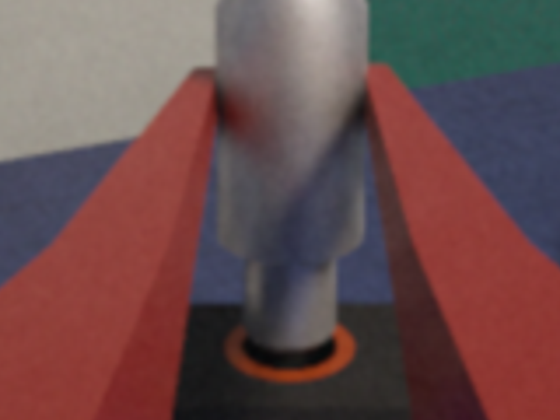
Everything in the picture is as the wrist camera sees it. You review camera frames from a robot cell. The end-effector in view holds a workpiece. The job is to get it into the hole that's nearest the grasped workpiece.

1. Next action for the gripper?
It's lined up and straight, so push it straight in.
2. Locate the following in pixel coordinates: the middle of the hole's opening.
(289, 346)
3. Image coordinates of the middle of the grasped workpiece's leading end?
(289, 337)
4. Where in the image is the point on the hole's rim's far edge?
(289, 322)
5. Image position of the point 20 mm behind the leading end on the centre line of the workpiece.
(290, 186)
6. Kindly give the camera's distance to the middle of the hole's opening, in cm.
15.2 cm
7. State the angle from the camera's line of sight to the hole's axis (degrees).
61
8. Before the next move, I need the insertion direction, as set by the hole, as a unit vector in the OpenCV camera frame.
[0.00, 0.98, 0.22]
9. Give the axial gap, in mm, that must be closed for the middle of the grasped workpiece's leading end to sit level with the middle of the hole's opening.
1.1 mm
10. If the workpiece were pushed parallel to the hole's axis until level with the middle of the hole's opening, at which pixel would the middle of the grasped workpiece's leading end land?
(289, 345)
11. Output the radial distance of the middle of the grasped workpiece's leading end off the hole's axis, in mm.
0.1
